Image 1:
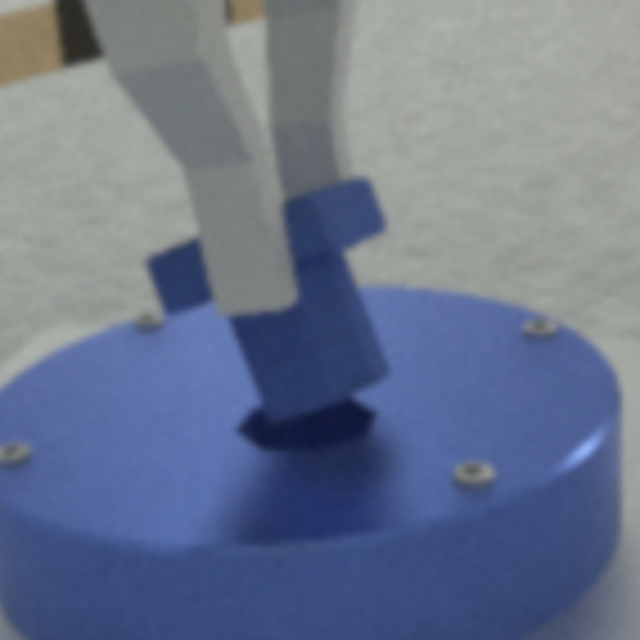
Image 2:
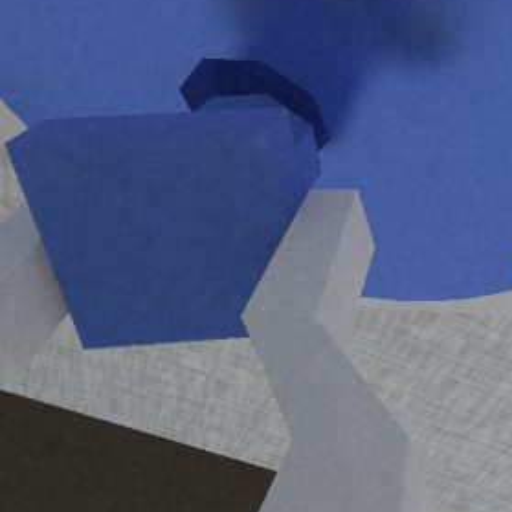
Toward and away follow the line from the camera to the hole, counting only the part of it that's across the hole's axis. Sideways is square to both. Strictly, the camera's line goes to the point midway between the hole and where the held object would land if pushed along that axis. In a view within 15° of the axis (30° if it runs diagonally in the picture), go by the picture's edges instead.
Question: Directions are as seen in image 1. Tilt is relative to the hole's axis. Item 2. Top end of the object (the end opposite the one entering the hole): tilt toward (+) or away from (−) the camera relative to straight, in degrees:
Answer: -17°
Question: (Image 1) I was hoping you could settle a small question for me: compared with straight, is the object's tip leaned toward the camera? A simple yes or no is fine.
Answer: Yes
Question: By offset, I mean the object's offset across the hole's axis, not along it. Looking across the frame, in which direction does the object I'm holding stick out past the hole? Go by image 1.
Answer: To the right.
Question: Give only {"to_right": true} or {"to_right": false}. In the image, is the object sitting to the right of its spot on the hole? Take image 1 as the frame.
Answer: {"to_right": true}
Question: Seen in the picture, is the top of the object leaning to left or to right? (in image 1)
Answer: left
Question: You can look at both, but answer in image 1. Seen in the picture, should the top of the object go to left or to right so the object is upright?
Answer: right
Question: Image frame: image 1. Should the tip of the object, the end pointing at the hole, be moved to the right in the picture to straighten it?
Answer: No
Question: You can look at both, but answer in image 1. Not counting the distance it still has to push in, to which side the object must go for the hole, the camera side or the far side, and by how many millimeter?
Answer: To the far side, 1.3 mm.
